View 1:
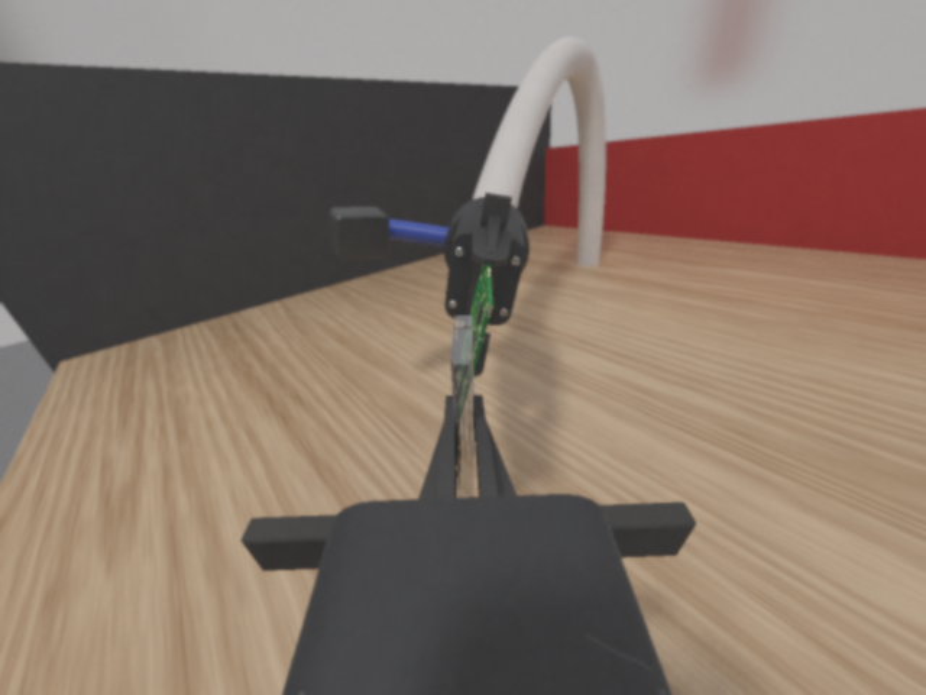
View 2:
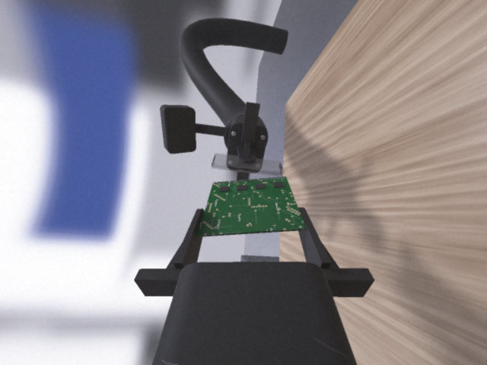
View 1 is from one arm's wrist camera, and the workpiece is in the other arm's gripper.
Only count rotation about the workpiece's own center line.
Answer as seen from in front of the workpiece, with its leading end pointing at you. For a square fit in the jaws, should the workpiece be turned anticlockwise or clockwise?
anticlockwise

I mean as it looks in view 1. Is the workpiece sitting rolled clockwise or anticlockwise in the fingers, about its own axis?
clockwise
